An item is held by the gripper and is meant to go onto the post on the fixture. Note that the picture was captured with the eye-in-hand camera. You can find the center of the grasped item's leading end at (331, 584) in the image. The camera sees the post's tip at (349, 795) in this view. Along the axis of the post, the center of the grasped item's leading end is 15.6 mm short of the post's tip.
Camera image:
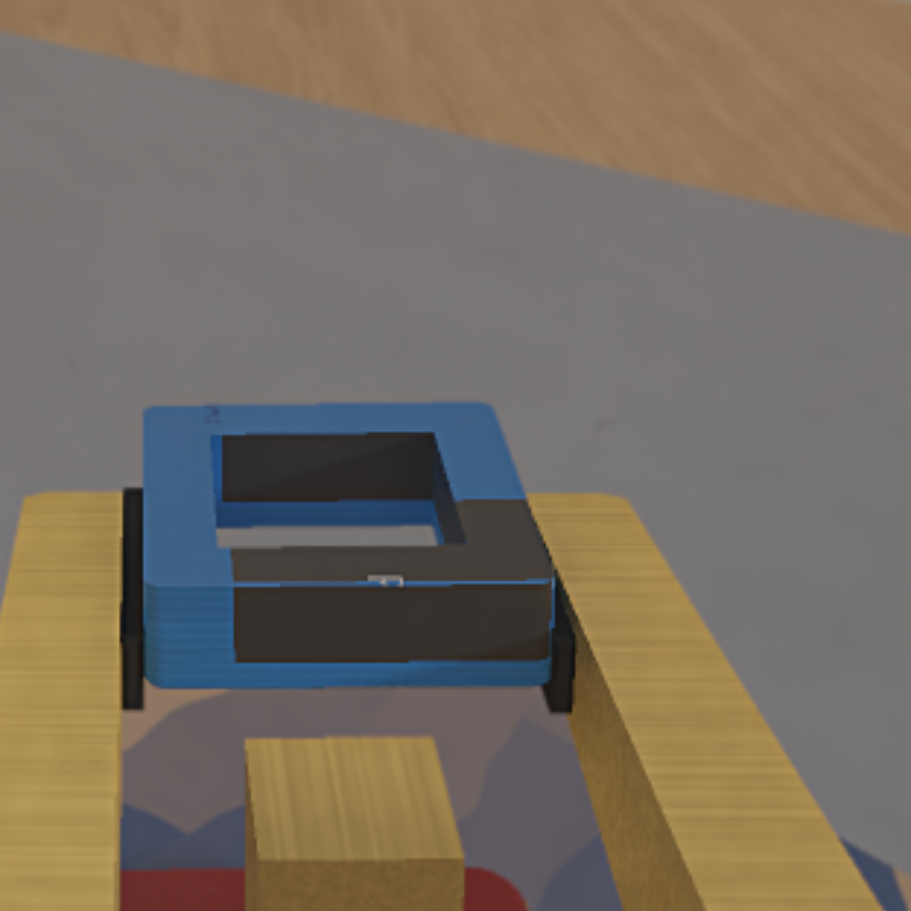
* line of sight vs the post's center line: 54°
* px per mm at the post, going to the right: 15.1
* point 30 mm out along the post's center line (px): (355, 386)

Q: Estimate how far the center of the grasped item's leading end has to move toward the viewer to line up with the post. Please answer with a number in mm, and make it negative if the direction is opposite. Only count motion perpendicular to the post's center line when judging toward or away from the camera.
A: 0.4

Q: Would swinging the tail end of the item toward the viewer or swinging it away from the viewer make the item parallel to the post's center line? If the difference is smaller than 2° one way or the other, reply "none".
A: none
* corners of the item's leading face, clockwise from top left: (144, 496), (488, 493), (554, 689), (145, 692)

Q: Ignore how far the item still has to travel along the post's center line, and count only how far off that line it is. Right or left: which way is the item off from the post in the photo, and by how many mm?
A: Left, 1.4 mm

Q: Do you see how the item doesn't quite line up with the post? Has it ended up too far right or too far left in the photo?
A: It's ended up too far left.
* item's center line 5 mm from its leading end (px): (331, 515)
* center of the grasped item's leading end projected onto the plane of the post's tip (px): (328, 790)
